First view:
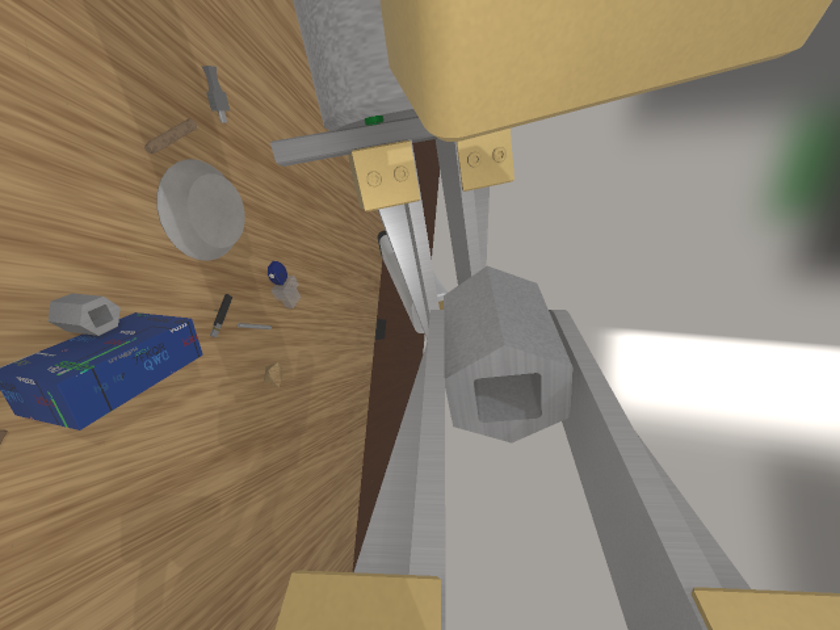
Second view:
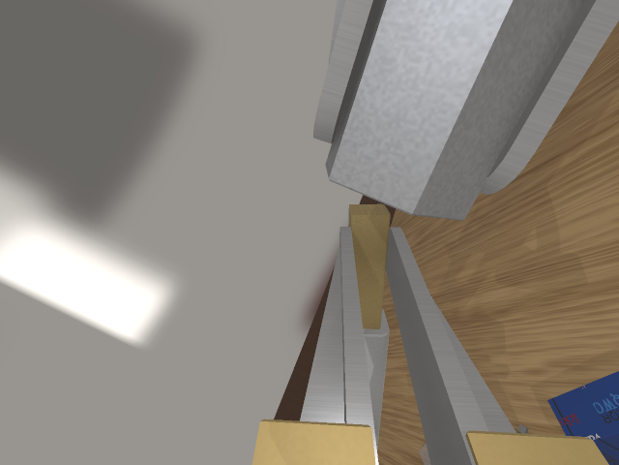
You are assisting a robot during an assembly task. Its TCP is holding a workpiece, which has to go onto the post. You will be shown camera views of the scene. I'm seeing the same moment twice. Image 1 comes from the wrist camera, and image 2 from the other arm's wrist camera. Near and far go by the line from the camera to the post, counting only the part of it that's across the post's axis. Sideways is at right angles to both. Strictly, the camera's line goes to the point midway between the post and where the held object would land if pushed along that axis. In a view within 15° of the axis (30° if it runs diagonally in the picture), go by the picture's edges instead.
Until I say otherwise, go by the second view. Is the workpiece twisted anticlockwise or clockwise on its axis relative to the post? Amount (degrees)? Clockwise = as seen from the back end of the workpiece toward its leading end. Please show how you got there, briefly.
Across its leading end, its midline runs from (326, 172) to (445, 208)
Matched to the post, that would run from (326, 171) to (447, 209)
So it's rolled about 4° anticlockwise
Answer: anticlockwise, 4 degrees
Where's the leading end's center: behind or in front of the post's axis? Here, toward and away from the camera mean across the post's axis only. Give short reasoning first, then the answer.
The second view: leading end at (387, 190), post at (368, 209)
The first view: leading end at (491, 311), post at (469, 379)
Let g be the gap along the axis, d the offset away from the second view's camera, and s the offset to the right in the second view
s ≈ 4.2 mm
In the second view it looks 3.6 mm out along the axis: 0.96 g + 0.29 d - 0.01 s = 3.6
In the first view it looks 14.4 mm across the axis (right is positive): -0.46 d - 0.89 s = 14.4
Solving: g = 15.7 mm, d = -39.4 mm
Answer: in front
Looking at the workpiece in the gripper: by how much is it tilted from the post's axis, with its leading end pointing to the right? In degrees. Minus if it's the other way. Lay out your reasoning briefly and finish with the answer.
Leading end at (387, 190)
20 mm back along its center line: (434, 76)
If it were straight, that would be at (396, 71)
The difference has a component of 39.6 px to the right
At about 6.45 px/mm, that's 39.6 / 6.45 = 6.1 mm
Its back end leans asin(6.1 / 20) = 18° that way, so its leading end points to the left
Answer: -18
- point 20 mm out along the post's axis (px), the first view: (492, 419)
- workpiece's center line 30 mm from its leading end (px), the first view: (506, 390)
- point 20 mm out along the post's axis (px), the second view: (371, 148)
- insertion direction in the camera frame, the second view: [0.03, 0.93, 0.37]
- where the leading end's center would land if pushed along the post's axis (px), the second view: (381, 262)
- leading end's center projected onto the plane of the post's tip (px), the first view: (470, 285)
